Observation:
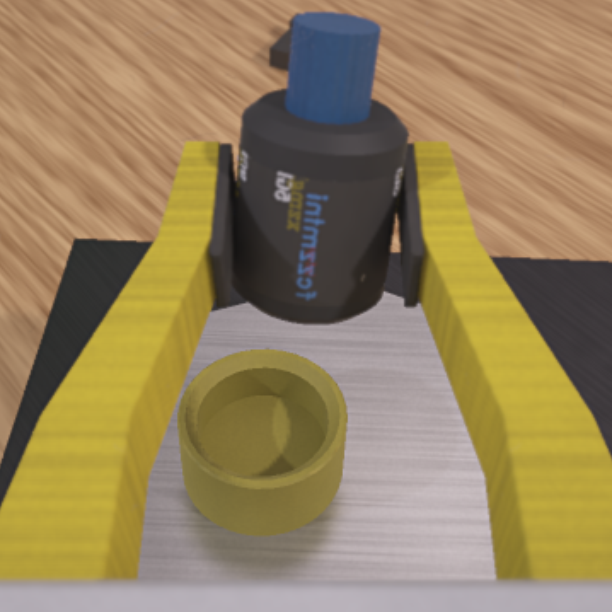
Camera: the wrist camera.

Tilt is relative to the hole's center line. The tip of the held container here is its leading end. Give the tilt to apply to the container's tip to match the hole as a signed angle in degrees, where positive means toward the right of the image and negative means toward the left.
+4.6°
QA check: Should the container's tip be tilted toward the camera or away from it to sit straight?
The tip should be tilted 15.8° away from the camera.
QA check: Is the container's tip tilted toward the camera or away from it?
The tip is tilted 15.8° toward the camera.
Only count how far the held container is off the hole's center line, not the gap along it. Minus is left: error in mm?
6.8 mm
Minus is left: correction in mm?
-6.8 mm
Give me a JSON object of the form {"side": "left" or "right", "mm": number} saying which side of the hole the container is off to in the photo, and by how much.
{"side": "right", "mm": 6.8}
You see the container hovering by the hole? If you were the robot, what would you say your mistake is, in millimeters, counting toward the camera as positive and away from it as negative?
+10.0 mm
